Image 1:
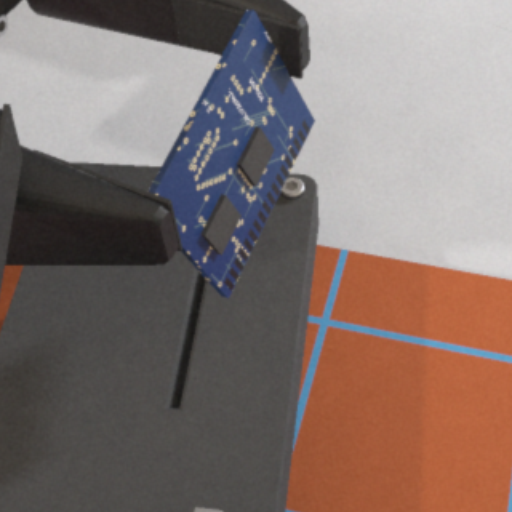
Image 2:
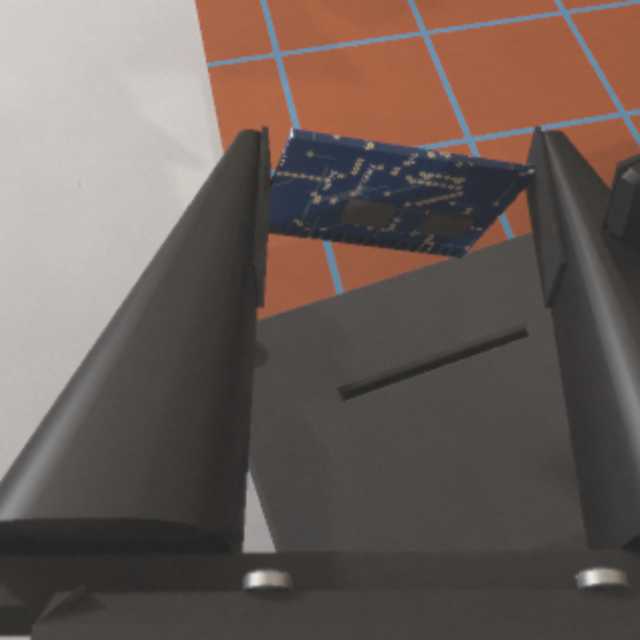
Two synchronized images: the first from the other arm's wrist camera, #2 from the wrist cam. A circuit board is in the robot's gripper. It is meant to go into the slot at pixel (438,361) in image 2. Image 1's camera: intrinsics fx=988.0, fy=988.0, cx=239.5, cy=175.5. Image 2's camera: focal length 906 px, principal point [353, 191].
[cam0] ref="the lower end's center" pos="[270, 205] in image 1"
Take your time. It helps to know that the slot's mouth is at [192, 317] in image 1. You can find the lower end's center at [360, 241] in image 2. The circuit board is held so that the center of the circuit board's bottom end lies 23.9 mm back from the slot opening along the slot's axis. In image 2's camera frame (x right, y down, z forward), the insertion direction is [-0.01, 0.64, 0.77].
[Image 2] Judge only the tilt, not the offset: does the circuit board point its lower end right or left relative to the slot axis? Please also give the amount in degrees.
left, 16 degrees
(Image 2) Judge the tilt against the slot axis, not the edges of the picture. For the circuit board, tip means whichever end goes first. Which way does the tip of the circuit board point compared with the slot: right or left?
Left
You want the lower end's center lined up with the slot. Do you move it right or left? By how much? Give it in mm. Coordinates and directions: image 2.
right, 17 mm
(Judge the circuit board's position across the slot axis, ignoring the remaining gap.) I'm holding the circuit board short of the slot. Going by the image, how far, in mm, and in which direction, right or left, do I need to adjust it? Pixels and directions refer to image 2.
17 mm, right
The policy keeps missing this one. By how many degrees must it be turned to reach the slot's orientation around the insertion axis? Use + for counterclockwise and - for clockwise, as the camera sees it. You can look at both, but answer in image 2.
21°
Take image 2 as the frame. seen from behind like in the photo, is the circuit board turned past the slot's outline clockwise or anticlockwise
clockwise
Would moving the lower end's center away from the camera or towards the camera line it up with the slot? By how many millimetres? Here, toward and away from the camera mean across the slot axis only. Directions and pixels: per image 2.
towards, 9 mm
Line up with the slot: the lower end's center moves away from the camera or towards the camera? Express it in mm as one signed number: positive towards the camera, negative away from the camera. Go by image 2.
9
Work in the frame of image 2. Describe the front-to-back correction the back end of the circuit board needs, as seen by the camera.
Leaning away from the camera
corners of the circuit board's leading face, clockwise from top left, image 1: [308, 120], [315, 121], [229, 298], [221, 296]
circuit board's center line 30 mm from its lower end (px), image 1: [206, 114]
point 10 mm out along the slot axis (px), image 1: [186, 289]
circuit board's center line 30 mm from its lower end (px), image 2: [411, 161]
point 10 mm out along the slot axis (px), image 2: [442, 334]
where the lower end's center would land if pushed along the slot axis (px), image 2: [358, 312]
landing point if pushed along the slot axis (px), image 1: [277, 280]
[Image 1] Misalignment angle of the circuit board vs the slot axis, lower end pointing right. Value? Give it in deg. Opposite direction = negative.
18
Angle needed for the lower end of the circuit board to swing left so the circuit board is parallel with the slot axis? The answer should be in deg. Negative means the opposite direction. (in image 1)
18
